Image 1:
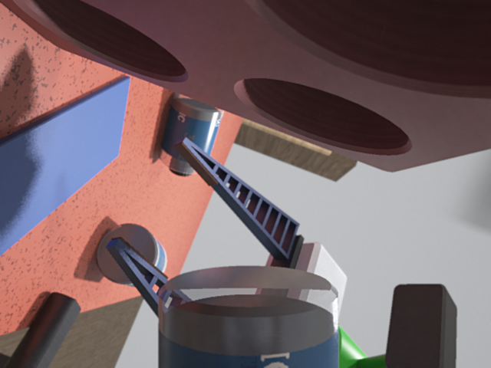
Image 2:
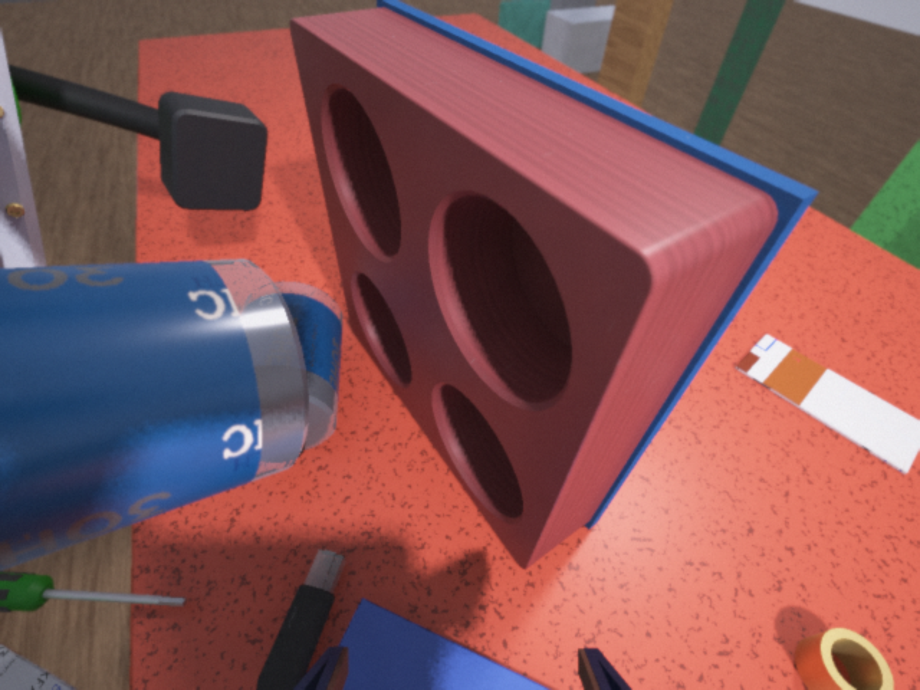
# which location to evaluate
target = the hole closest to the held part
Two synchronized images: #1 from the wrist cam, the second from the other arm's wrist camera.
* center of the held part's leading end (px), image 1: [248, 282]
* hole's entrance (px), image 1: [318, 121]
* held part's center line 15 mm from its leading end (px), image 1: [248, 329]
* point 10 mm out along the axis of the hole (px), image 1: [309, 146]
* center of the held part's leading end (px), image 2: [264, 365]
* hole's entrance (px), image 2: [488, 307]
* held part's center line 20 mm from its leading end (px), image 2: [179, 381]
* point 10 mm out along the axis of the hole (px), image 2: [460, 320]
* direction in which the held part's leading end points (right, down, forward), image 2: [0.73, -0.17, 0.66]
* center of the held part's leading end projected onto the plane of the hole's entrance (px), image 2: [455, 285]
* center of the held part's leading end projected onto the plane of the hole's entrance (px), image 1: [315, 105]
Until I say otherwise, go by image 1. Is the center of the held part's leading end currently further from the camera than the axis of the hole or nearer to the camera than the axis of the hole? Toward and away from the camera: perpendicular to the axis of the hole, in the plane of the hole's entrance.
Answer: nearer
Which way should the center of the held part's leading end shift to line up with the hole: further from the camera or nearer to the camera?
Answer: further
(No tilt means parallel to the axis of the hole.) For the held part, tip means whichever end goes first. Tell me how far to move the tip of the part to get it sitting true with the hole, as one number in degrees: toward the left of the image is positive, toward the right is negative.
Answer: -21°
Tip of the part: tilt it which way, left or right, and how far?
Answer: 21° to the right
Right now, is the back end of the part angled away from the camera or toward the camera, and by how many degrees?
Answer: Away from the camera, 5 degrees
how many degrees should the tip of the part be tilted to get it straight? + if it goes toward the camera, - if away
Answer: -5°
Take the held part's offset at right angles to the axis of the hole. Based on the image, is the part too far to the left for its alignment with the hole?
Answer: Yes
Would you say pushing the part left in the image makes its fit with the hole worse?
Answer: Yes
